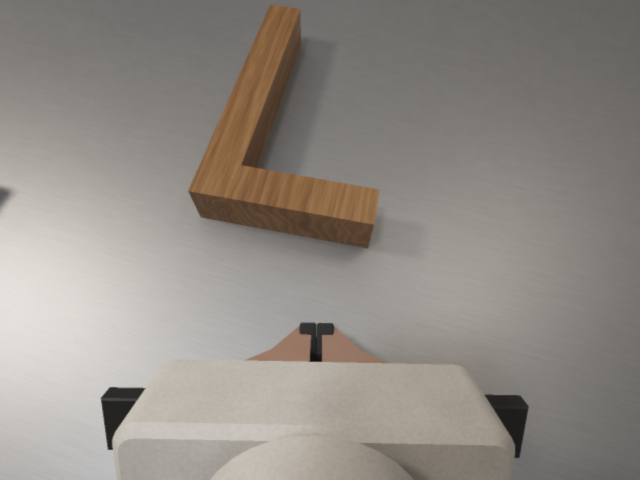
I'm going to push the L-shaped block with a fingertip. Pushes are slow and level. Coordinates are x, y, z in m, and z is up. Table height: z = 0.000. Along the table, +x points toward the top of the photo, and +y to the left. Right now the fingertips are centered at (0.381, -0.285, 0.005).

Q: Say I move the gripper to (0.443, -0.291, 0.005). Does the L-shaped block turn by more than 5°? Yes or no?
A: Yes

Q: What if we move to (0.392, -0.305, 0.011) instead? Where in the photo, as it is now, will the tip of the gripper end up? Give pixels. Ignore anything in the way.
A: (362, 304)
